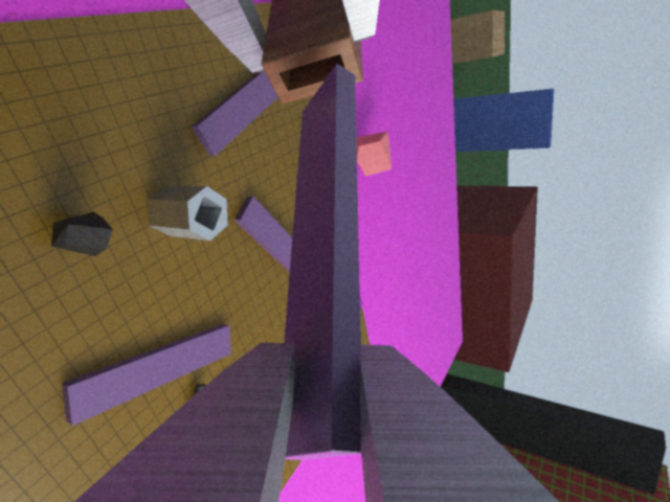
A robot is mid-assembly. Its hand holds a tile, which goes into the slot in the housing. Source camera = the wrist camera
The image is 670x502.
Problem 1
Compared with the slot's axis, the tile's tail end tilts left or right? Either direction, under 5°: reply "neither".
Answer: neither

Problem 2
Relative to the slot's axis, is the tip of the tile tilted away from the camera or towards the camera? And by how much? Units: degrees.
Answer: 1.3° towards

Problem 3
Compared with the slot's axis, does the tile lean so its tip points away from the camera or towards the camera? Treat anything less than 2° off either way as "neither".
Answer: neither

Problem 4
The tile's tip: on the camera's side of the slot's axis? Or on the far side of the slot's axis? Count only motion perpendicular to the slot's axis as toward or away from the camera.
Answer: Camera's side

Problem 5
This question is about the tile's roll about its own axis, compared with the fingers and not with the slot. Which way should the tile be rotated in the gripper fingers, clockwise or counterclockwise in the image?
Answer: Counterclockwise

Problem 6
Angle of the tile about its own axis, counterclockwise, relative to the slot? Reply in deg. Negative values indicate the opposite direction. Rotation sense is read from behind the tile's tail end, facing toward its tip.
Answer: 38.7

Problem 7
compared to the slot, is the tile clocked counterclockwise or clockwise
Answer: counterclockwise

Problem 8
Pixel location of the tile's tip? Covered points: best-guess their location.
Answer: (327, 93)

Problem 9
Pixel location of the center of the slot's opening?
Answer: (313, 73)

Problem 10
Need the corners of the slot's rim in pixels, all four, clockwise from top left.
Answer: (278, 72), (340, 53), (347, 74), (287, 91)

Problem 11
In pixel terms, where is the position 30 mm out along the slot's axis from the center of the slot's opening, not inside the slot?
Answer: (309, 142)

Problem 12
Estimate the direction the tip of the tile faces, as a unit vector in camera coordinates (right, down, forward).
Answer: [0.01, -0.86, 0.52]

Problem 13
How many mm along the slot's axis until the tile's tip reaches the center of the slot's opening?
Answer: 11.7 mm

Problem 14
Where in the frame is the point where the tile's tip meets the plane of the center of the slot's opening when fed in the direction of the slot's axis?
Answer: (327, 68)

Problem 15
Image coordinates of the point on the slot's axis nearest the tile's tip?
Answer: (311, 98)

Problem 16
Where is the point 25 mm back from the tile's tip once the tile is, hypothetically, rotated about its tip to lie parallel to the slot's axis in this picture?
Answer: (326, 156)
